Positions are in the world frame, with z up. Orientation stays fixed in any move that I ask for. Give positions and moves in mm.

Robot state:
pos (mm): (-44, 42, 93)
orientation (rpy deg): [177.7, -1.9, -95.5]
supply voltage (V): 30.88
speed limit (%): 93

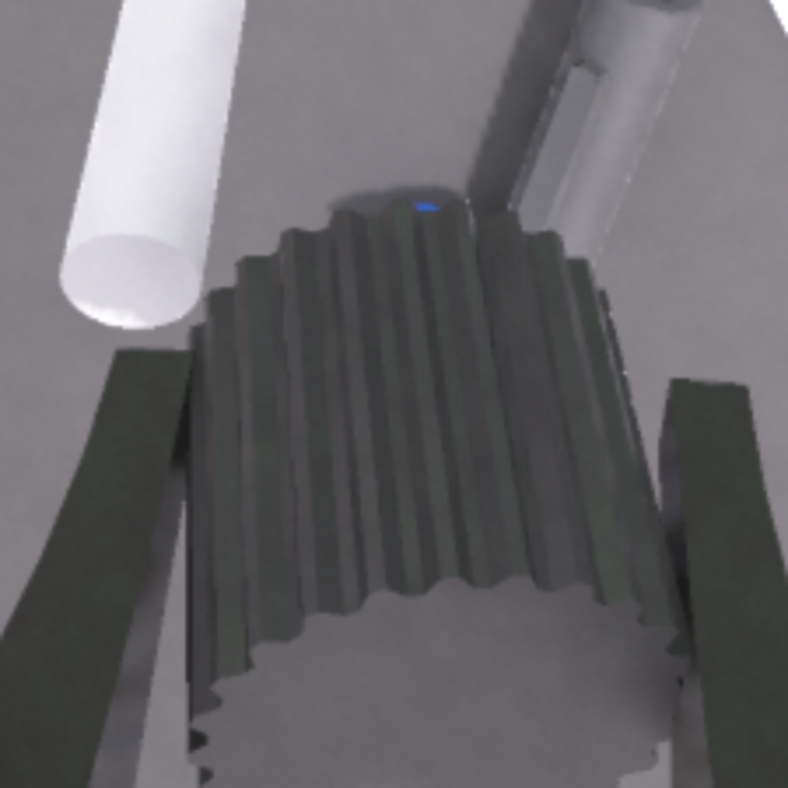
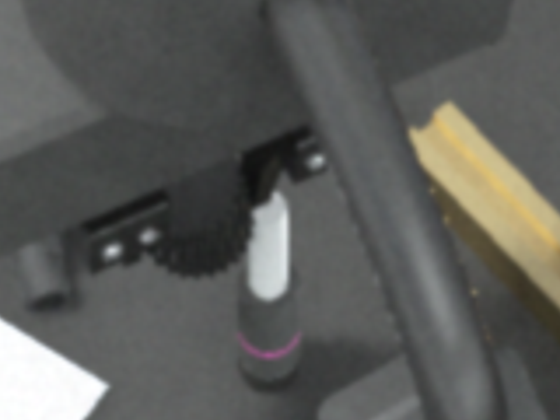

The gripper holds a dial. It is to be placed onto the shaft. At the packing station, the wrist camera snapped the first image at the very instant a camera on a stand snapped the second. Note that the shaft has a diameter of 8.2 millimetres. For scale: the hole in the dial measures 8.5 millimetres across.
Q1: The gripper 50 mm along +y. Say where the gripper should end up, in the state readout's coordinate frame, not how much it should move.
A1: (-44, 92, 93)
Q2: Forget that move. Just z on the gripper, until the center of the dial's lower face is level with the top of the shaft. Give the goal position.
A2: (-44, 42, 90)
